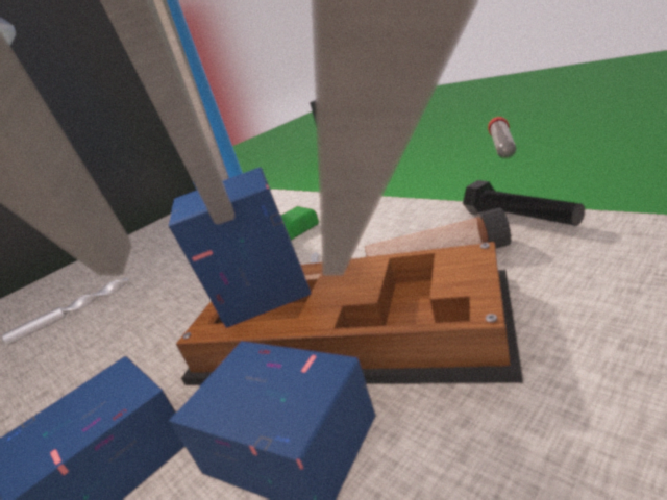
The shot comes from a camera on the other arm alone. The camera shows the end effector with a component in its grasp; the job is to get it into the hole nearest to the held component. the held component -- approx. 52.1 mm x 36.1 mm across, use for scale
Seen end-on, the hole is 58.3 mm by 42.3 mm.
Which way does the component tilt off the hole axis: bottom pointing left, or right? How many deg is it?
right, 3°
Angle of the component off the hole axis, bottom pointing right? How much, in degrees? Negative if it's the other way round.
3
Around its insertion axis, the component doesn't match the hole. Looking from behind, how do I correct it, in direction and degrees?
Clockwise by 28°
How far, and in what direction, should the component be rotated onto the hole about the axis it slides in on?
28 degrees clockwise
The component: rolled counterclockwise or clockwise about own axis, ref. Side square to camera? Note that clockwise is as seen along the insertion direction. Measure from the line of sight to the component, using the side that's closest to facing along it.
clockwise
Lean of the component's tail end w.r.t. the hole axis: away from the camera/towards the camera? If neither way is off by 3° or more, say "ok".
towards
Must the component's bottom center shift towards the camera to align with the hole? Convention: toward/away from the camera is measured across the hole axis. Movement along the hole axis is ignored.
no
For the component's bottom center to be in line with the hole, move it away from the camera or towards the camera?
away
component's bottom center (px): (266,295)
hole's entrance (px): (265,298)
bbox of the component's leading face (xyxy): [226, 266, 310, 327]
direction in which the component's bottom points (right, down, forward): [0.28, 0.81, 0.51]
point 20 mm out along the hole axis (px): (254,271)
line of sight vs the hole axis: 62°
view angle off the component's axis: 58°
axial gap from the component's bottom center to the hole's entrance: 6.0 mm
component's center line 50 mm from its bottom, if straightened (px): (236,222)
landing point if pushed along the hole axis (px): (269,303)
